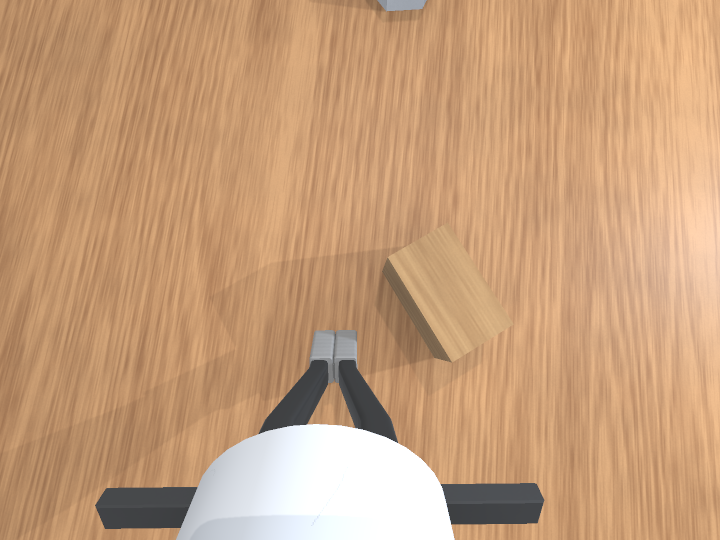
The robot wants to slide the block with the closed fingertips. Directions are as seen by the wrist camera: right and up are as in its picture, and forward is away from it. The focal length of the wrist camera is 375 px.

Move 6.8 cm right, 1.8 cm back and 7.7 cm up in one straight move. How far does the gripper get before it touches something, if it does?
About 3.1 cm
